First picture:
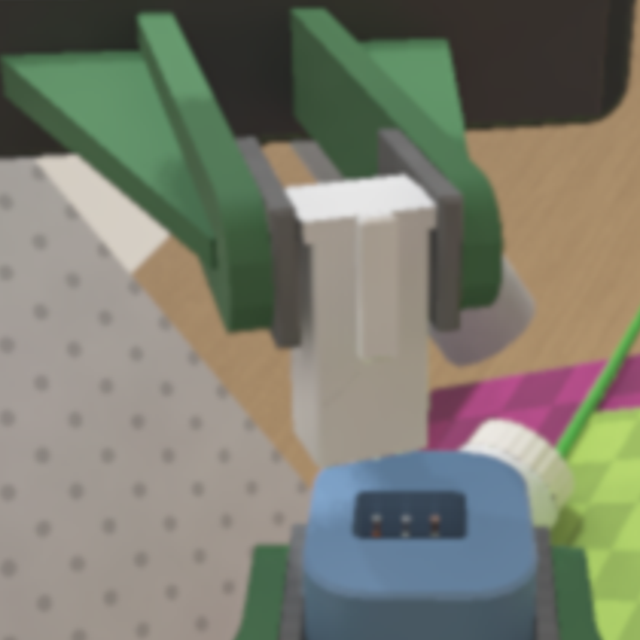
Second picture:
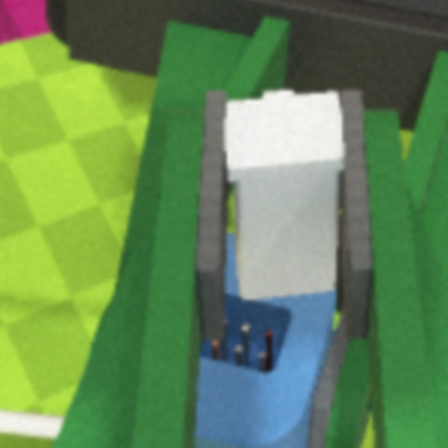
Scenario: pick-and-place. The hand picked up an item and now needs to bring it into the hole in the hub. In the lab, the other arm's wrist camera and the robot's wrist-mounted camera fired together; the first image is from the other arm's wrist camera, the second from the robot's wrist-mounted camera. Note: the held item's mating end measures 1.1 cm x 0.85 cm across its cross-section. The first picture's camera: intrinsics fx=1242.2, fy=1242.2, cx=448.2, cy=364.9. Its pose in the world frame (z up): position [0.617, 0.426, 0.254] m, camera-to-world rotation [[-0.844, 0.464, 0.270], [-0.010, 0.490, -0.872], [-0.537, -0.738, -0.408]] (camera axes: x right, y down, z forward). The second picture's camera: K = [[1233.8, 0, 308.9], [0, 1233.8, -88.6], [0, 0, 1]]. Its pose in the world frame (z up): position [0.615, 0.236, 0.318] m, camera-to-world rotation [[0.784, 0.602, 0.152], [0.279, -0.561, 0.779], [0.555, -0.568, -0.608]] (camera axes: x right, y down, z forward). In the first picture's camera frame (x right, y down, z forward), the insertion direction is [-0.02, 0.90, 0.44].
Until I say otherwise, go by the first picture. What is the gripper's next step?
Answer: Twist the item 23 deg clockwise, as seen from its rear end. Shift the item 5.0 mm right and 3.2 mm away from the camera. Then slide it straight in.
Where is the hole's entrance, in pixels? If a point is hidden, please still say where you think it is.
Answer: [410, 514]
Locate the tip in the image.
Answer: [359, 439]
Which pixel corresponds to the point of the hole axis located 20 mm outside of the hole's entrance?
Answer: [412, 337]
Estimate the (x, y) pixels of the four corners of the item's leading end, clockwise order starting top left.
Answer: [291, 429], [397, 410], [429, 449], [318, 471]
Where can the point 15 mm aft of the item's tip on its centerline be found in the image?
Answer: [357, 295]
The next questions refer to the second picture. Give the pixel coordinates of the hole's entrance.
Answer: [238, 330]
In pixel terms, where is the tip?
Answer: [284, 265]
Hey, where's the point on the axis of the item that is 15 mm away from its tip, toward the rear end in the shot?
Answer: [284, 185]
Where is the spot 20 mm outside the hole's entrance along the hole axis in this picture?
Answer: [233, 231]
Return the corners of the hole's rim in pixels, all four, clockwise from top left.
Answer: [204, 288], [294, 309], [273, 375], [180, 351]
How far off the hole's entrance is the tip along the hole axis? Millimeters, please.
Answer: 10.6 mm
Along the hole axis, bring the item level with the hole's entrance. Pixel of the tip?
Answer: [284, 316]
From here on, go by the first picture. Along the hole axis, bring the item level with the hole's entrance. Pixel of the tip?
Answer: [360, 532]
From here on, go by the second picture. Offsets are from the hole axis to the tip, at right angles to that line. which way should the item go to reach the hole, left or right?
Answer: left
